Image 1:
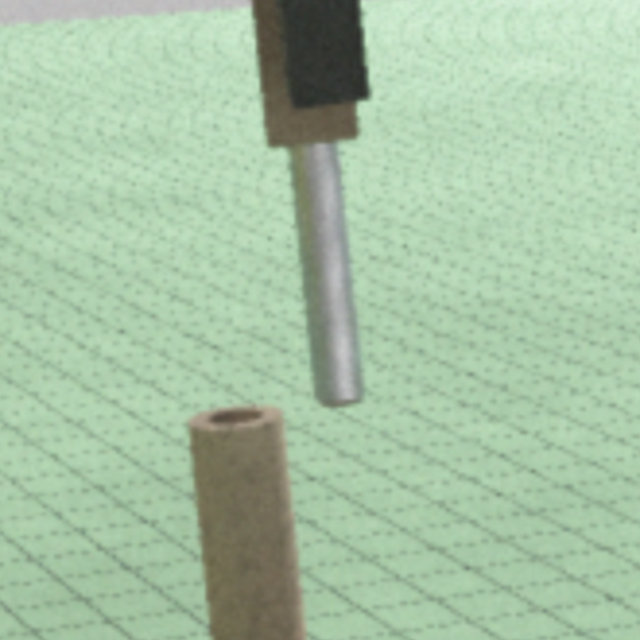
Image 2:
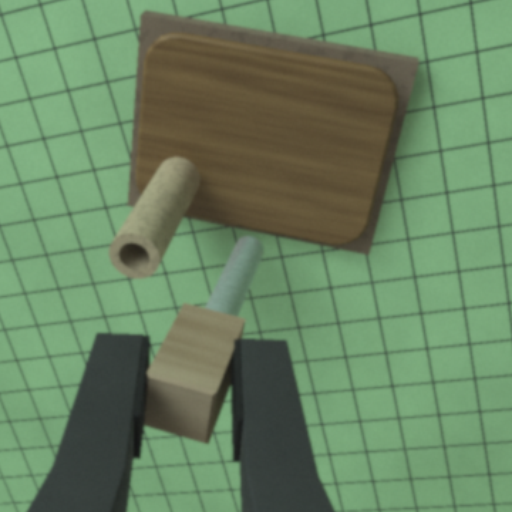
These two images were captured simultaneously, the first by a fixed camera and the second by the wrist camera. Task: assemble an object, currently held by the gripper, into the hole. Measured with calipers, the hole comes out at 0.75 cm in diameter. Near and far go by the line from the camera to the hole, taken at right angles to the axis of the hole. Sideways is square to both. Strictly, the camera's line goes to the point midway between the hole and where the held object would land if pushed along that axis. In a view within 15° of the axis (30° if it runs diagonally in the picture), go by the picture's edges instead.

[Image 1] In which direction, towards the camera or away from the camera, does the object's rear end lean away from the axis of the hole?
Away
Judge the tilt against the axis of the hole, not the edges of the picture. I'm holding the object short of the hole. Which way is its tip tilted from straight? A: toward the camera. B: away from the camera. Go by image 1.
A
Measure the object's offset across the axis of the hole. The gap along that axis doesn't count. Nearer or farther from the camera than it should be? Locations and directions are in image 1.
nearer
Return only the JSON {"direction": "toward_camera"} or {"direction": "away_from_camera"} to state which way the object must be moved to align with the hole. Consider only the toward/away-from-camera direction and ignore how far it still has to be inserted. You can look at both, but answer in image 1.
{"direction": "away_from_camera"}
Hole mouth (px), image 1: (235, 417)
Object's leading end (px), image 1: (340, 403)
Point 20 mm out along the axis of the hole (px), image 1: (219, 264)
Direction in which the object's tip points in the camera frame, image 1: [0.10, 0.99, -0.04]
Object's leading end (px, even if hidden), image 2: (250, 246)
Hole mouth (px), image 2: (134, 256)
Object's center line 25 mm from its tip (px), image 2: (221, 312)
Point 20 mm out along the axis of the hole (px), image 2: (106, 305)
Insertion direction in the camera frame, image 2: [0.19, -0.46, 0.87]
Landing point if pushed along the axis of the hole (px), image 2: (255, 231)
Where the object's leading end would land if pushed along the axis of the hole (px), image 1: (346, 459)
